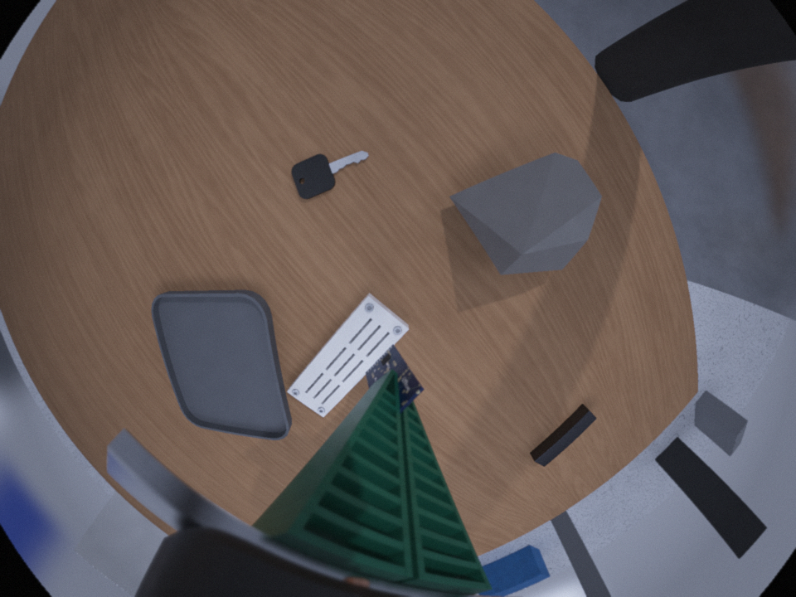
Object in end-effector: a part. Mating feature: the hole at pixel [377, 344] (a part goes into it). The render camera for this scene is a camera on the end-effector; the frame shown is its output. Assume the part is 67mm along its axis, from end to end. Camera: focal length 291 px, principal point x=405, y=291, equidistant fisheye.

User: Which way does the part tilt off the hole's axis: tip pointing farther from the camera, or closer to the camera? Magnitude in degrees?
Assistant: Farther, 10.7 degrees
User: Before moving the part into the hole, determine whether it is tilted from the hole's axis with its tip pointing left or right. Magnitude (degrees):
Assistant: Left, 7.9 degrees
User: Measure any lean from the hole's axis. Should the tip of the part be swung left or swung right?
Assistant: It should be swung right.
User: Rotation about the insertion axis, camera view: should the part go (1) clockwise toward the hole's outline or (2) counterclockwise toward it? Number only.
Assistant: 2
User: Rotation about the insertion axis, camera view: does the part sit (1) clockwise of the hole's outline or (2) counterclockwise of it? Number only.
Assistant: 1
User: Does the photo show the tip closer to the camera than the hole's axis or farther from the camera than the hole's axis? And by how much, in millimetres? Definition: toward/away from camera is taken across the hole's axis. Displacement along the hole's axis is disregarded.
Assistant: Closer, 3.9 mm
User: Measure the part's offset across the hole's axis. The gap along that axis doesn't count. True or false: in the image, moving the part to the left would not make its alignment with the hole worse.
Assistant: True
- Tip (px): x=379, y=359
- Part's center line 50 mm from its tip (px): x=393, y=393
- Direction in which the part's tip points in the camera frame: [-0.21, -0.08, 0.98]
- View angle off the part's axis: 19.0 degrees
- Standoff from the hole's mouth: 28.5 mm
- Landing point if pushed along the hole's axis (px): x=381, y=340
